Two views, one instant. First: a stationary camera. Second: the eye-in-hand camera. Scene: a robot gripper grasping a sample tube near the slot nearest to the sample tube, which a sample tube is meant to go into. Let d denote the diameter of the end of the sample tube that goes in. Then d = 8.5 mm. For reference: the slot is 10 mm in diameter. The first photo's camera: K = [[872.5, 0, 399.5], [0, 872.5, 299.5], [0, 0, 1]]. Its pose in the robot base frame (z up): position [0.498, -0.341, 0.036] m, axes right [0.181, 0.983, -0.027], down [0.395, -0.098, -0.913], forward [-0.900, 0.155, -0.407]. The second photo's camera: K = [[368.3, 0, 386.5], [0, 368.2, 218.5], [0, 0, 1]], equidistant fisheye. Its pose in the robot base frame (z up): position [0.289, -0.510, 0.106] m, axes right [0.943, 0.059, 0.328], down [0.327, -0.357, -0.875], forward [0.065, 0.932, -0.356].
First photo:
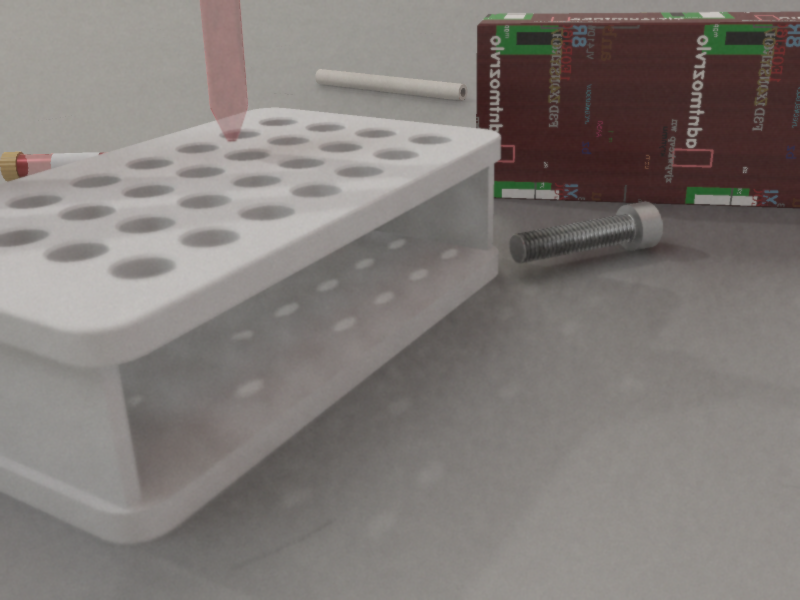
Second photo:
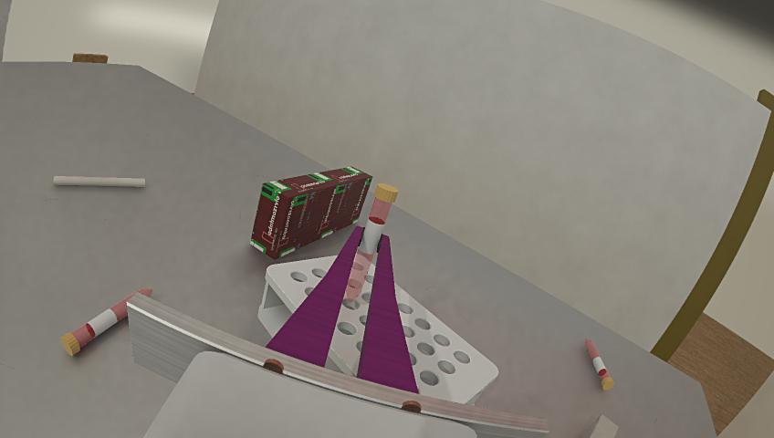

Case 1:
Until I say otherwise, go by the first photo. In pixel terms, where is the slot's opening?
[248, 154]

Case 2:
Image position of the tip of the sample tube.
[232, 140]

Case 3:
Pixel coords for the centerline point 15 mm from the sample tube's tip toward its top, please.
[226, 73]

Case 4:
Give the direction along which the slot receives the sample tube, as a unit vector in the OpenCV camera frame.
[0.03, 0.91, 0.41]

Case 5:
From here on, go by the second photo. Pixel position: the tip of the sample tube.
[349, 301]

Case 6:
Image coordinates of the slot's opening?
[350, 303]

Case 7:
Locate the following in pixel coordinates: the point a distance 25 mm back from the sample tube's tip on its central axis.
[362, 263]

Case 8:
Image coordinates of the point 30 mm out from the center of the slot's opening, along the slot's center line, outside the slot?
[367, 259]

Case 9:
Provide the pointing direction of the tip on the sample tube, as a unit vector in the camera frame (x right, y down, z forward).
[-0.31, 0.89, 0.34]

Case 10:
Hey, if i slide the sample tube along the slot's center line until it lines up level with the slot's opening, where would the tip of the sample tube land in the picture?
[348, 306]

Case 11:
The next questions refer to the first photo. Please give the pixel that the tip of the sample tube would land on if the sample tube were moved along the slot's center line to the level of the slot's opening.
[233, 154]

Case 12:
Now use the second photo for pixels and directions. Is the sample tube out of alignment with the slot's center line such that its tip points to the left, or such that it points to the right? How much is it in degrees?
1° right

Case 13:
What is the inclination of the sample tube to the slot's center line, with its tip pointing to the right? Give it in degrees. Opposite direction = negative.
1

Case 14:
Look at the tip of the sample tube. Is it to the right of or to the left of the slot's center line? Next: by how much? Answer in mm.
1.0 mm left

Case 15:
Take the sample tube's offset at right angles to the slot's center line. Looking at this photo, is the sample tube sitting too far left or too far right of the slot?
It's sitting too far left.

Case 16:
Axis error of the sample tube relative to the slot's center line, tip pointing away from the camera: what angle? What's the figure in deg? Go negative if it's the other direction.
-1

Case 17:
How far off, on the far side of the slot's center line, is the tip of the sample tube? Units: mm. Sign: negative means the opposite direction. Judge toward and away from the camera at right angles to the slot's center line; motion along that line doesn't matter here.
-3.4

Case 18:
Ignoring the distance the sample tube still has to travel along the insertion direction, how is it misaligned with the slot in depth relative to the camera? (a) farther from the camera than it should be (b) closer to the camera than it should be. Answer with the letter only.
b

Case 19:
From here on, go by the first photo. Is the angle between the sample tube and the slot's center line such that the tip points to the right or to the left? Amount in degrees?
1° left

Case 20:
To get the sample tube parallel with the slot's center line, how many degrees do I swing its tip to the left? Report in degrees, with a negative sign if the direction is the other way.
-1
